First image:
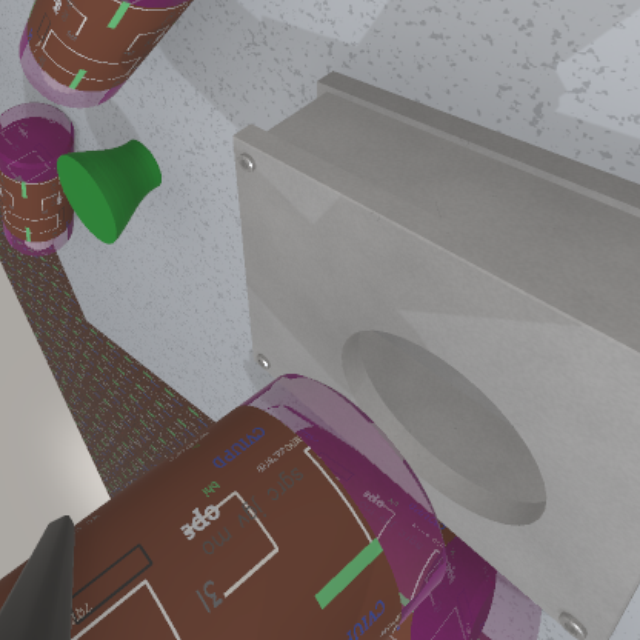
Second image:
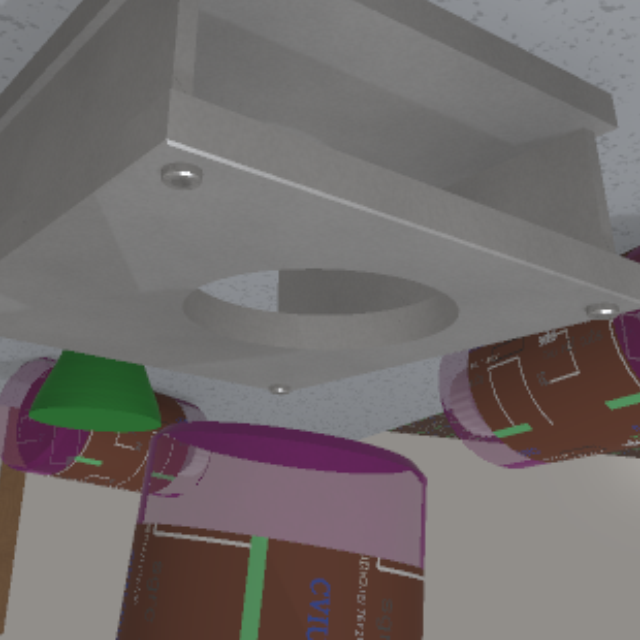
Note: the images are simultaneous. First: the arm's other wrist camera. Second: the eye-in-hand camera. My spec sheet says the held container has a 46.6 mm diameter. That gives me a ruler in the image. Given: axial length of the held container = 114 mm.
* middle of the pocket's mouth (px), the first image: (430, 423)
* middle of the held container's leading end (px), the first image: (352, 468)
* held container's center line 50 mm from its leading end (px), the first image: (174, 623)
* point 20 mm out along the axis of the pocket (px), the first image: (378, 481)
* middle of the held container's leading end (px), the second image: (287, 449)
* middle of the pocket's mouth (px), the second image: (317, 314)
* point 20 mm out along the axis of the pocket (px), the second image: (318, 429)
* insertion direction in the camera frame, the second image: [0.05, -0.89, 0.46]
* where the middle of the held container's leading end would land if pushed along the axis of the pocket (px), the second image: (288, 315)
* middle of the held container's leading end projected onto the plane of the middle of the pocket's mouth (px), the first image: (415, 402)

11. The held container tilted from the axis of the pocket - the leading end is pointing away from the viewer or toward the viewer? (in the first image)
away

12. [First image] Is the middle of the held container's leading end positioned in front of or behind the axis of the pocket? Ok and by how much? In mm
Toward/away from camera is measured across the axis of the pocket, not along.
in front, 2.1 mm

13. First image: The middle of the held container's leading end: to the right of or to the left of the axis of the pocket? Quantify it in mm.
left, 5.0 mm

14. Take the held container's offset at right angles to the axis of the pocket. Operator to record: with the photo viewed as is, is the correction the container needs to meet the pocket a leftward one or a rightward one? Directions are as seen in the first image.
Rightward

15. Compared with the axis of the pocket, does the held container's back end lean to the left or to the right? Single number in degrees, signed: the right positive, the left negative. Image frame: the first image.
-4.3

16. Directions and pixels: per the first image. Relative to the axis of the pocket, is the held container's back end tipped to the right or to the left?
left

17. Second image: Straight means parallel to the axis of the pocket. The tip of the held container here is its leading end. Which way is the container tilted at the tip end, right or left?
Right

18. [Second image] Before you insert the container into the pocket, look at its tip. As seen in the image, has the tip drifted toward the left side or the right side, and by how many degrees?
The right side, 5.4 degrees
